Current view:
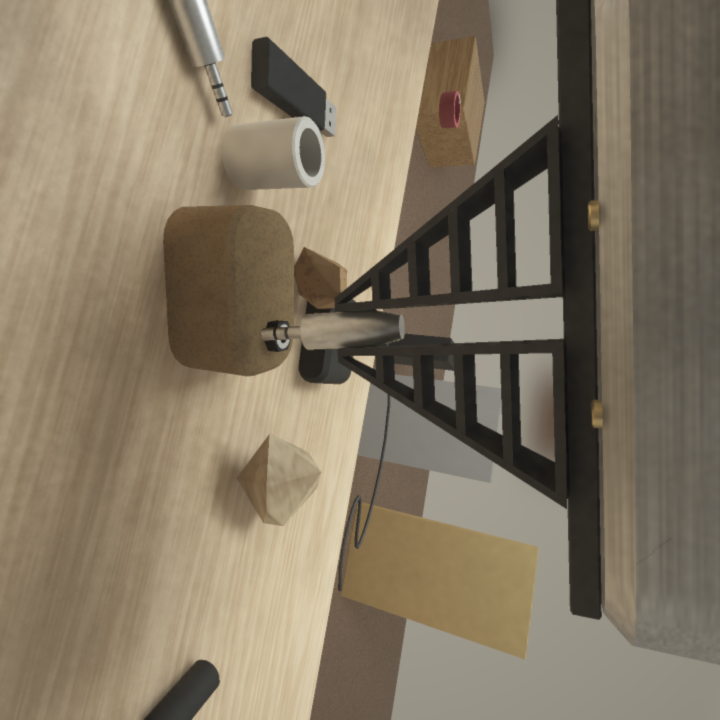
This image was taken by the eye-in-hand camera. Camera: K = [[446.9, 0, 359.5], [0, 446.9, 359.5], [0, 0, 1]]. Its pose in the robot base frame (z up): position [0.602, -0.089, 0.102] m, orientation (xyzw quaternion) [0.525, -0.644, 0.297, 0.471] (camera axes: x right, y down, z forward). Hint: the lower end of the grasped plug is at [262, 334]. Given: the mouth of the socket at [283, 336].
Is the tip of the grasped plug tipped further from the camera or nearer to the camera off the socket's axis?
nearer

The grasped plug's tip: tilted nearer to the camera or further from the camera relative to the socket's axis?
nearer

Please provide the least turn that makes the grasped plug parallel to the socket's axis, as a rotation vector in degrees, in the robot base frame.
[-6, -7, 0]

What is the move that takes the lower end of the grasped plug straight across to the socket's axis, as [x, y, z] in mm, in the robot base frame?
[-3.2, -11.0, 0.0]

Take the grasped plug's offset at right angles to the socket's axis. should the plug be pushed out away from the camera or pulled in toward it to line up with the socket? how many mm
pushed out away from the camera, 11 mm

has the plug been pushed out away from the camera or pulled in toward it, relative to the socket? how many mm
pulled in toward the camera, 11 mm

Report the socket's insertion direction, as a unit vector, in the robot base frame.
[0.00, 0.00, -1.00]

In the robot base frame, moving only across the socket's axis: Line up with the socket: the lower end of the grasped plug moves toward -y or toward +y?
-y

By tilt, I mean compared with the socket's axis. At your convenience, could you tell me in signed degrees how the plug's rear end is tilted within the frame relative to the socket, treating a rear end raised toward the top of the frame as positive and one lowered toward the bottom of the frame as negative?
+8°

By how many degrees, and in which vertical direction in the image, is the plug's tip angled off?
8° down

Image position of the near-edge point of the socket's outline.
[279, 336]

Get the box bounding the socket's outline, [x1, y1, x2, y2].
[279, 329, 287, 343]

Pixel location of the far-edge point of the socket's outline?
[287, 336]

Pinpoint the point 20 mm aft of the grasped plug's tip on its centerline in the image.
[328, 330]

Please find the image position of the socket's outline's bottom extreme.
[282, 343]

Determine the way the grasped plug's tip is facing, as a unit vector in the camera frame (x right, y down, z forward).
[-0.95, 0.03, 0.31]

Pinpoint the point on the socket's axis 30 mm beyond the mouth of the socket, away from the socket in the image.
[374, 346]

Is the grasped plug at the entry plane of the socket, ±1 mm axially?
yes

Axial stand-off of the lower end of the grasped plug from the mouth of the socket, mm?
0 mm

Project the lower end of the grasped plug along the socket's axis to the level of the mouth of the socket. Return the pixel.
[261, 334]

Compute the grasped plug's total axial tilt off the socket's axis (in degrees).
9
